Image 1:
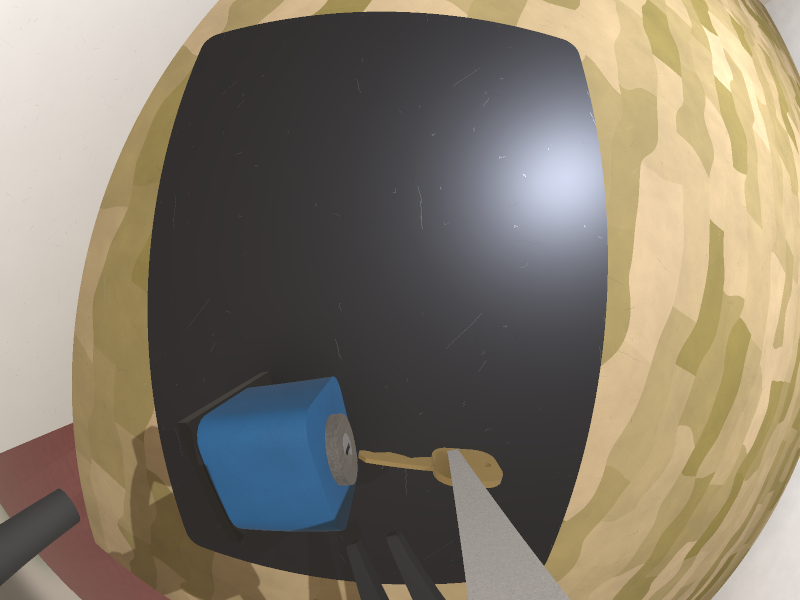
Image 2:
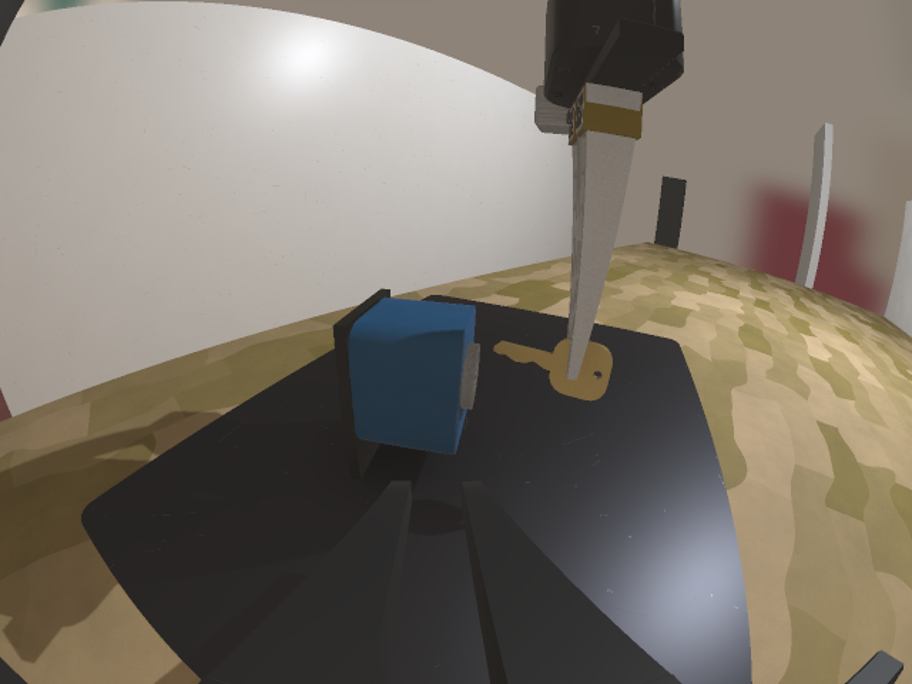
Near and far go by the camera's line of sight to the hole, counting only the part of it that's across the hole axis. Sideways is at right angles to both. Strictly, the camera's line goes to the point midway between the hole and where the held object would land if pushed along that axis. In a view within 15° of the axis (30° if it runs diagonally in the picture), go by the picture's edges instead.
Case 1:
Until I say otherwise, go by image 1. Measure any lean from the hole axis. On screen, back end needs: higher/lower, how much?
Higher, 17°
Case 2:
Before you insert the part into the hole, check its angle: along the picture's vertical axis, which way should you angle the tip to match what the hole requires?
Down
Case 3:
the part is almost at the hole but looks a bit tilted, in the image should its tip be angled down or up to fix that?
its tip should be angled down.
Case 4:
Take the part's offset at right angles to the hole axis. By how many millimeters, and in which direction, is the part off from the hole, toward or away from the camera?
14.4 mm toward the camera
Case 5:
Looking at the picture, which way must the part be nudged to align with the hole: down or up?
Up
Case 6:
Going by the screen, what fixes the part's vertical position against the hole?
Bring it higher
